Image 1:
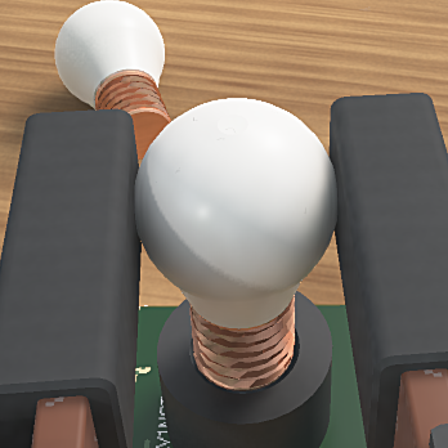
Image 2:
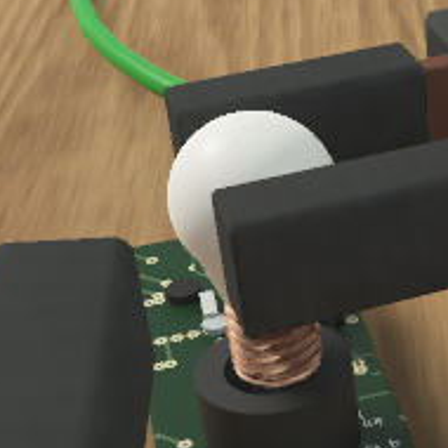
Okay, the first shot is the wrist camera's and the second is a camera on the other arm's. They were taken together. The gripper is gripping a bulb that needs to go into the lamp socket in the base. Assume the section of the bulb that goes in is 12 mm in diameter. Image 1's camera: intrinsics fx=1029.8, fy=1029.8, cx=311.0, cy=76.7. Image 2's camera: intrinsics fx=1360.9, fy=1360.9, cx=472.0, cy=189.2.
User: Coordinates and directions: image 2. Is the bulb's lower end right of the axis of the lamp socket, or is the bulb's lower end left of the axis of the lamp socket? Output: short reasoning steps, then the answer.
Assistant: Lower end at (278, 362), lamp socket at (273, 364)
Gap along the axis ≈ 0.2 mm
Pushed straight in, it lands at (278, 363)
Its miss has a component of 5.8 px right
Scale that way ≈ 7.67 px/mm
Offset = 5.8 / 7.67 = 0.8 mm
=> Right
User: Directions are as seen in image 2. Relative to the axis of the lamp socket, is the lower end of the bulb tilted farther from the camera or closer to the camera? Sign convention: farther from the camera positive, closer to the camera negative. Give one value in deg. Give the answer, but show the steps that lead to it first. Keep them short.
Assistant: Lower end at (278, 362)
30 mm back along its center line: (249, 161)
If it were straight, that would be at (249, 161)
The difference has a component of 0.0 px closer to the camera
At about 3.68 px/mm, that's 0.0 / 3.68 = 0.0 mm
Its rear end leans asin(0.0 / 30) = 0° that way
=> 0
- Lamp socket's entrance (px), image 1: (244, 346)
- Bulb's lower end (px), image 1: (244, 350)
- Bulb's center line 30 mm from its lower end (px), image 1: (234, 166)
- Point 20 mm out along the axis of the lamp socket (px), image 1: (238, 230)
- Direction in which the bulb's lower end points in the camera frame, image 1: [-0.01, 0.78, 0.63]
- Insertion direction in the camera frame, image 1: [-0.01, 0.78, 0.63]
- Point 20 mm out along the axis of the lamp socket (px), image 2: (253, 234)
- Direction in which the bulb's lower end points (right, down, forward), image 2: [0.05, 0.88, 0.48]
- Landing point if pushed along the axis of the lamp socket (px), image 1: (244, 351)
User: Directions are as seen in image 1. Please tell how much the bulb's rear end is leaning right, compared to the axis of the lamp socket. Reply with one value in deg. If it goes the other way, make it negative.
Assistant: 0
